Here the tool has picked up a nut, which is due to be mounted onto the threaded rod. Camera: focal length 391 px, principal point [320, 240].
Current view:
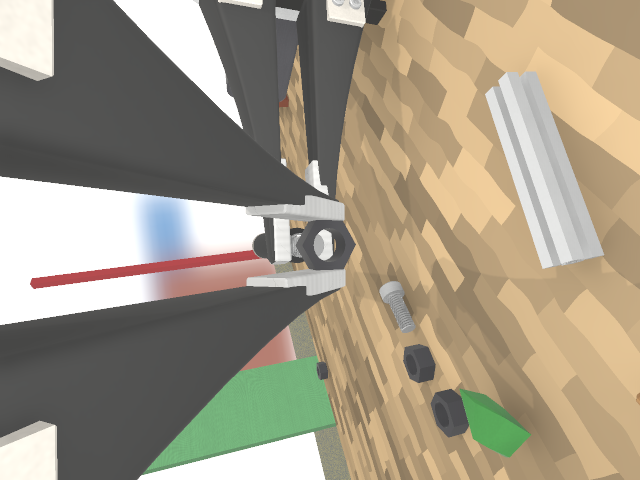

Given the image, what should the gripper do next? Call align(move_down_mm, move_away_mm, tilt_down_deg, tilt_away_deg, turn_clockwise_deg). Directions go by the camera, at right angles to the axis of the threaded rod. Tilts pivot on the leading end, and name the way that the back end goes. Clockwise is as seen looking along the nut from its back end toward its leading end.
align(0.0, -0.1, 0, 0, 0)
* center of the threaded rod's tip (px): [312, 245]
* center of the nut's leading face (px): [321, 245]
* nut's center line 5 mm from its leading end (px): [326, 245]
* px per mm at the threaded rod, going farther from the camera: 2.6
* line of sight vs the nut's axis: 19.0°
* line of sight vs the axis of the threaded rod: 17.5°
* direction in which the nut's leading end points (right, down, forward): [-0.32, 0.01, 0.95]
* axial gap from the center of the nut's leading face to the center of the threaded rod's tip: 10 mm
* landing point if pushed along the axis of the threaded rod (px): [312, 245]
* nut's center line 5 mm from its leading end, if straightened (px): [326, 245]
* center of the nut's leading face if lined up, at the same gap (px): [320, 245]
